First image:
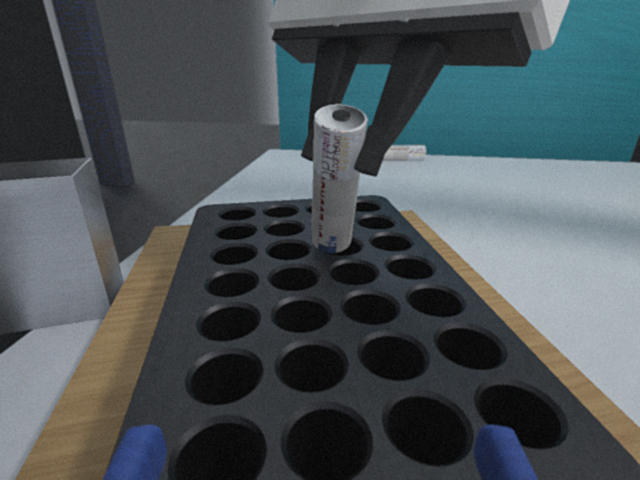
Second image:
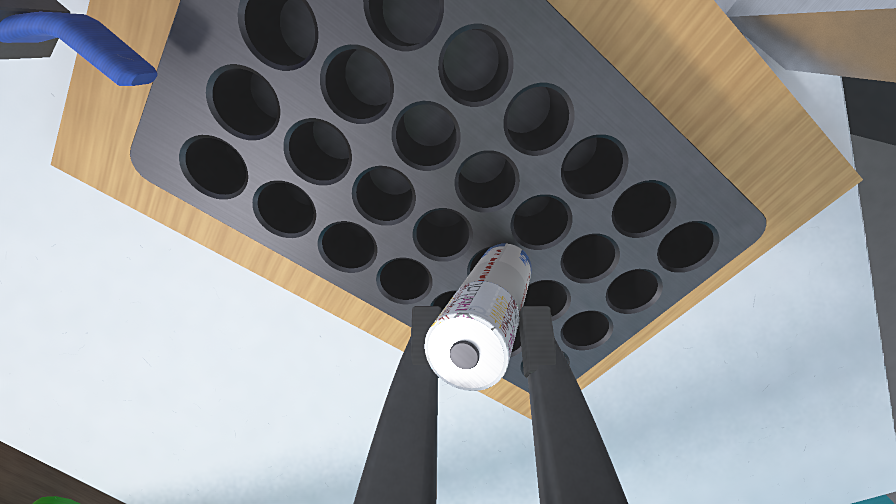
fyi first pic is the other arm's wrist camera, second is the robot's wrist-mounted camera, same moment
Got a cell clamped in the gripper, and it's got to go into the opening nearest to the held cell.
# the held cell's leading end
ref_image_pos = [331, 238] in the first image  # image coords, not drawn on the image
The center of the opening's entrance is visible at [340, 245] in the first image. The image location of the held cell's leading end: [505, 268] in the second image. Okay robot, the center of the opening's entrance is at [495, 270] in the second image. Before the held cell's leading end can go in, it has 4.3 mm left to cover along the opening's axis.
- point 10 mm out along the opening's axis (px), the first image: [341, 227]
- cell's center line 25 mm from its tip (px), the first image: [334, 202]
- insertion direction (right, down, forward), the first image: [0.00, 0.90, 0.43]
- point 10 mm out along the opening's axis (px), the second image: [498, 284]
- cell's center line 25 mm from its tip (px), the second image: [495, 289]
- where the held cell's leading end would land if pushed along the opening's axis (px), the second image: [504, 262]
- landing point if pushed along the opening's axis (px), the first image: [331, 245]
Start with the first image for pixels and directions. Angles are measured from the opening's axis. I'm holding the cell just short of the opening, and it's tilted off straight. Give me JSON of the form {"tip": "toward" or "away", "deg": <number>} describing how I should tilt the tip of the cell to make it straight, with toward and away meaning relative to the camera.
{"tip": "toward", "deg": 21}
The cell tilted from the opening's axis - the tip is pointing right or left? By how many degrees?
3° left
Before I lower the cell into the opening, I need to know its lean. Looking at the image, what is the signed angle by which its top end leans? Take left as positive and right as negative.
-3°
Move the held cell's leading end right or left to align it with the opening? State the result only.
right
